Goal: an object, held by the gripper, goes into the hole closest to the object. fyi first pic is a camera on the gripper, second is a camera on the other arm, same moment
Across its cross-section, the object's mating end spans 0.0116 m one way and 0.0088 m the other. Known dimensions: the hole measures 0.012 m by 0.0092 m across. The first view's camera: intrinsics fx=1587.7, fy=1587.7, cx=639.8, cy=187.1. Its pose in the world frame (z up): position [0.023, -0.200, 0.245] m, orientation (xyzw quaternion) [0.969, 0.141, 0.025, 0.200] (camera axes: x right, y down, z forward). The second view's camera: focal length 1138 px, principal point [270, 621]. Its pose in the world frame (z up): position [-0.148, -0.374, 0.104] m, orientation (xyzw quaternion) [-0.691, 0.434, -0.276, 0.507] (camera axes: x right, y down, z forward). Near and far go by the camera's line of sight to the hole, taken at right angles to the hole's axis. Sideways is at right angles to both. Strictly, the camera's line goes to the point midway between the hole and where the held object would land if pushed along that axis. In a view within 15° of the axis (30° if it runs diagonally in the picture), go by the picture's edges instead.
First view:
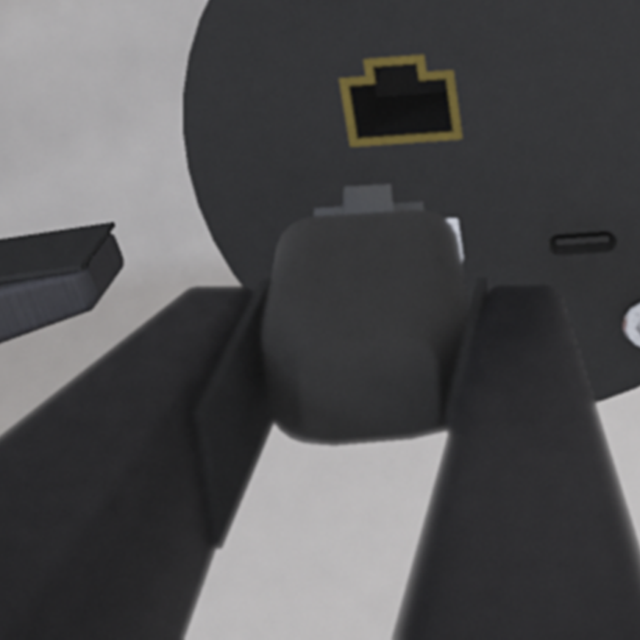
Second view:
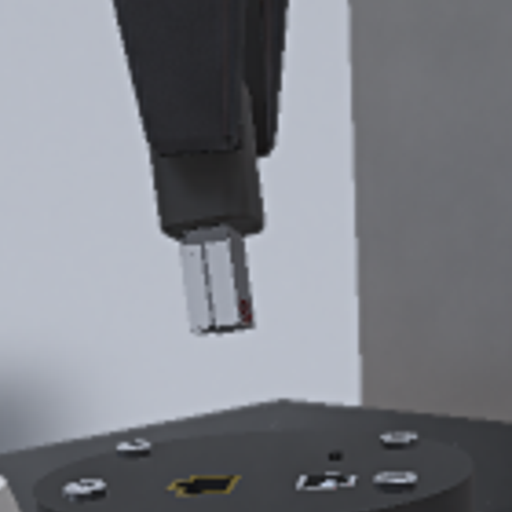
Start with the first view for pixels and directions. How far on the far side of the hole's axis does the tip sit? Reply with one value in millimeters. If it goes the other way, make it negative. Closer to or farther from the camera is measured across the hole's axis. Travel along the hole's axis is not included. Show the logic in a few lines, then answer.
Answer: The first view: tip at [371, 233], hole at [401, 108]
The second view: tip at [227, 329], hole at [209, 484]
Let g be the gap along the axis, d the offset away from the first view's camera, and s the offset to the right in the first view
s ≈ 2.1 mm
In the first view it looks 13.8 mm out along the axis: 0.38 g + 0.93 d - 0.01 s = 13.8
In the second view it looks 24.5 mm out along the axis: 0.98 g - 0.13 d + 0.17 s = 24.5
Solving: g = 25.2 mm, d = 4.5 mm
So: +4.5
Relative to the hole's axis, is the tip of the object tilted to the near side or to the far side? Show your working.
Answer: If it were straight, the object would be seen about 27° from end-on
It's seen about 18° from end-on
Its back end leans 27 - 18 = 9° to the near side, so its tip points to the far side
So: Far side
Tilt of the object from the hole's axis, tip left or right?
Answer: Left
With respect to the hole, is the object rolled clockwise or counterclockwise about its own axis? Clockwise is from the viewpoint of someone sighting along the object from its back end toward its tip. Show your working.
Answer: Across its tip, its midline runs from [316, 236] to [424, 229]
Matched to the hole, that would run from [317, 240] to [424, 226]
So it's rolled about 4° clockwise
So: Clockwise
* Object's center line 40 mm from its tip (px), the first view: [369, 380]
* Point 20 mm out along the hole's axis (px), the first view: [374, 171]
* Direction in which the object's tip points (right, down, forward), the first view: [-0.16, -0.29, 0.94]
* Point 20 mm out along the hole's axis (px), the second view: [200, 364]
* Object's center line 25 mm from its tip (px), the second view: [206, 166]
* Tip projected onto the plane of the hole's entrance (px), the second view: [238, 484]
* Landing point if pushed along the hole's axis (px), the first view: [404, 146]
